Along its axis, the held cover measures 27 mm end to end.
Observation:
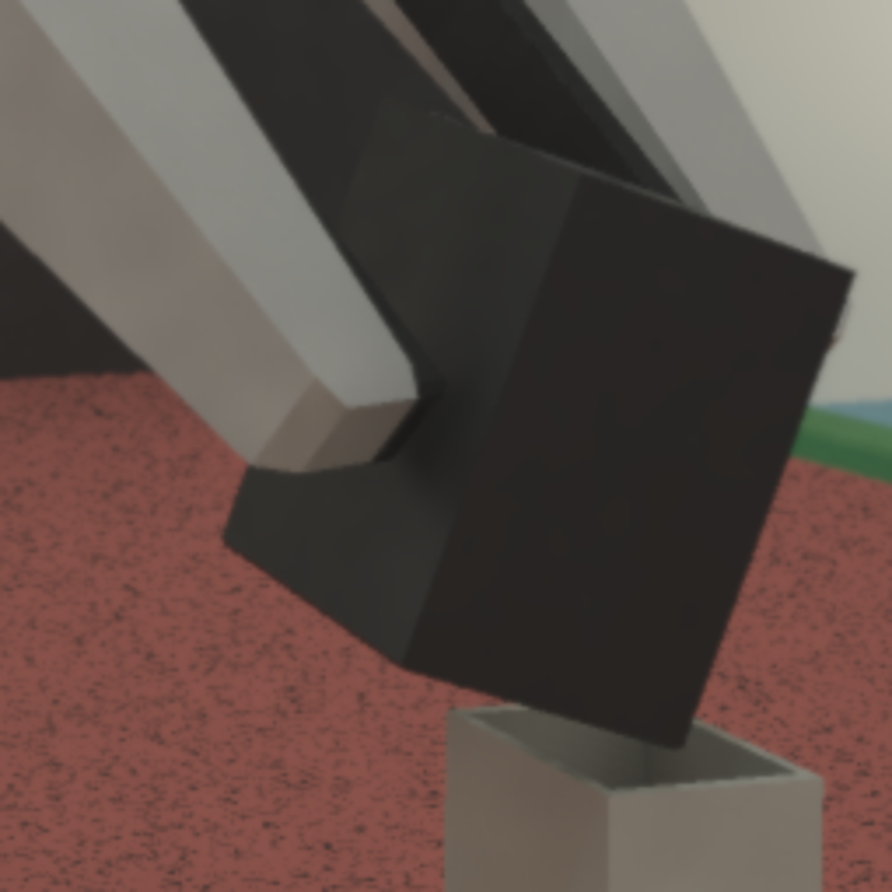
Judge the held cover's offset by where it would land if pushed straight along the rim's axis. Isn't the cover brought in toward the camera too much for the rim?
Yes

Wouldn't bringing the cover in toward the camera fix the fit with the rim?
No

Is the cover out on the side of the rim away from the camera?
No

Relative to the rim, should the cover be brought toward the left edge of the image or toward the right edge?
It should be brought toward the right edge.

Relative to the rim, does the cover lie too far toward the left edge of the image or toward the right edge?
It lies too far toward the left edge.

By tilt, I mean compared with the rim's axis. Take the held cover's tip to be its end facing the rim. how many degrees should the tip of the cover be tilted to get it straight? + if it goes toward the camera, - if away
-4°

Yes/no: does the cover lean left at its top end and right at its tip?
no

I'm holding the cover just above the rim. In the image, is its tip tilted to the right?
No
